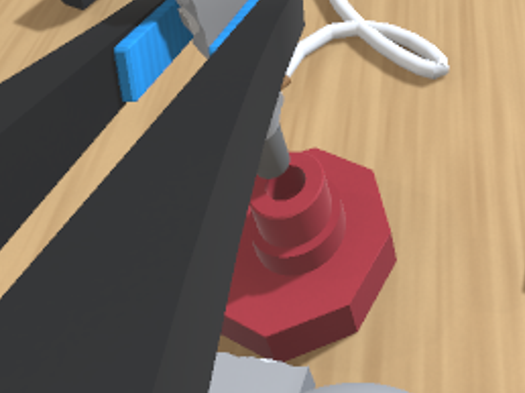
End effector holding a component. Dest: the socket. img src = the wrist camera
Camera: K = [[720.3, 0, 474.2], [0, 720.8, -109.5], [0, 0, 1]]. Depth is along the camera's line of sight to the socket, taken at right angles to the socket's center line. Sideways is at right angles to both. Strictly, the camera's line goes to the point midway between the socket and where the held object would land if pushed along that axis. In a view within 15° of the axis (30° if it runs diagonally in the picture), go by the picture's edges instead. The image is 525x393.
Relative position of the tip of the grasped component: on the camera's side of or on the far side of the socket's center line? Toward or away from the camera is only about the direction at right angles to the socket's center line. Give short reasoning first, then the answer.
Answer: Leading end at (272,163), socket at (285,182)
Gap along the axis ≈ 3.6 mm
Pushed straight in, it lands at (275,174)
Its miss has a component of 11.6 px away from the camera
Scale that way ≈ 3.87 px/mm
Offset = 11.6 / 3.87 = 3.0 mm
So: Far side

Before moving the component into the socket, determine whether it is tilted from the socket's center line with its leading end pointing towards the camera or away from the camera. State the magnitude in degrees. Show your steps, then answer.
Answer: If it were straight, the component would be seen about 39° from end-on
It's seen about 37° from end-on
Its back end leans 39 - 37 = 2° towards the camera, so its leading end points away from the camera
So: 2° away

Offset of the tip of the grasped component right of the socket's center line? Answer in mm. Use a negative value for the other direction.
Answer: -1.3

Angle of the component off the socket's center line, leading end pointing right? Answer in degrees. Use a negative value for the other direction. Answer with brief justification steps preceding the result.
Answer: Leading end at (272,163)
30 mm back along its center line: (240,67)
If it were straight, that would be at (239,63)
The difference has a component of 0.0 px right
At about 5.78 px/mm, that's 0.0 / 5.78 = 0.0 mm
Its back end leans asin(0.0 / 30) = 0° that way
So: 0

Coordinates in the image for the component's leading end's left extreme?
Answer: (255,171)

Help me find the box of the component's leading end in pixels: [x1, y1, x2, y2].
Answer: [254, 148, 290, 179]

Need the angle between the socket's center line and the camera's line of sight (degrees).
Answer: 38

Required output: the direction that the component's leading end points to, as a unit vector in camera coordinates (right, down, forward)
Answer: [0.03, 0.81, 0.58]

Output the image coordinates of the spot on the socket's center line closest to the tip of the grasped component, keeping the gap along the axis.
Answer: (282,172)
